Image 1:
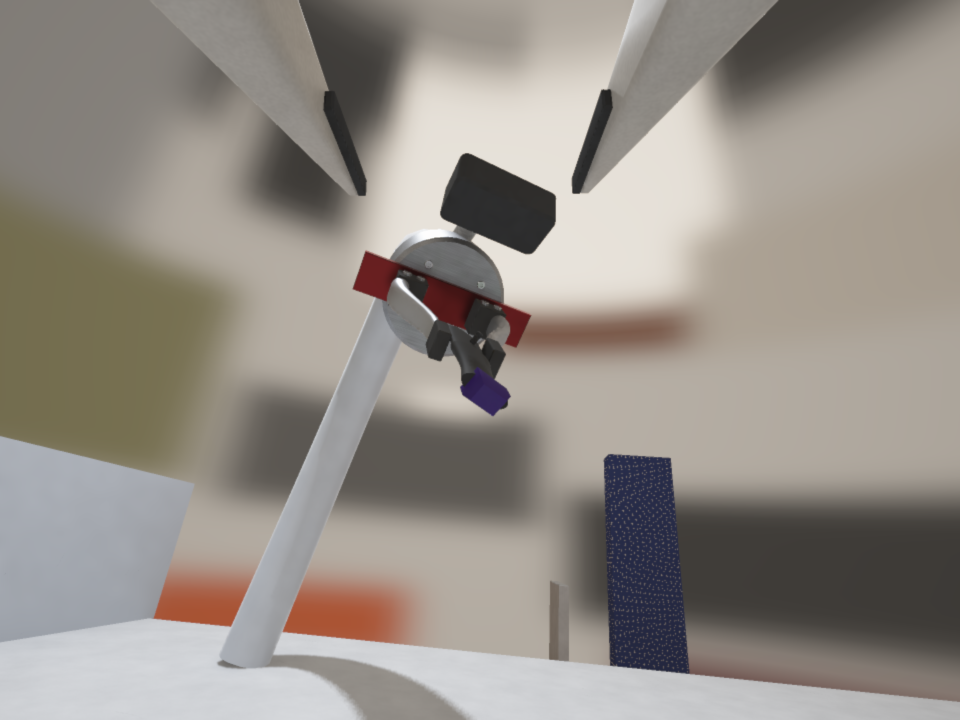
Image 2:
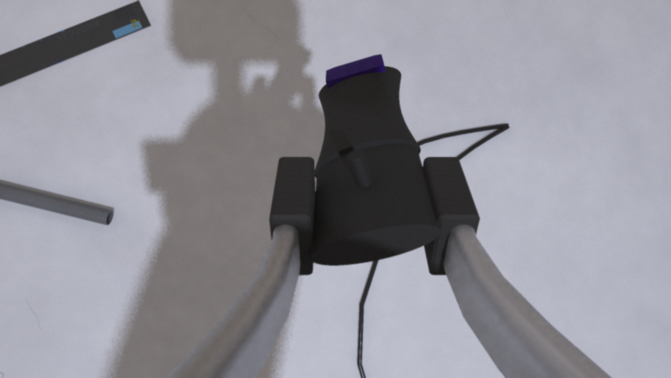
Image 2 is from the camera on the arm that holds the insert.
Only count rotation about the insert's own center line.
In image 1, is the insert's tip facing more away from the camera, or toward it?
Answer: Toward

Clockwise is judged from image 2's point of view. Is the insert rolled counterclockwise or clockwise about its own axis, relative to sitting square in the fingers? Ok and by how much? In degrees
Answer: 17.5 degrees counterclockwise

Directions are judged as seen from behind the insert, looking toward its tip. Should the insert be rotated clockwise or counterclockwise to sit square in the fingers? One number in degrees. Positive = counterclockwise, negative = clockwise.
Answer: -17.5

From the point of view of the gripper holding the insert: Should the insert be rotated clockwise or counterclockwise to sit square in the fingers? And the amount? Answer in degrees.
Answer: 17.5 degrees clockwise

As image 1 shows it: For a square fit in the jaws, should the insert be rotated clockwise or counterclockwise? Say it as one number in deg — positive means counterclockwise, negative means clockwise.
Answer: 17.5
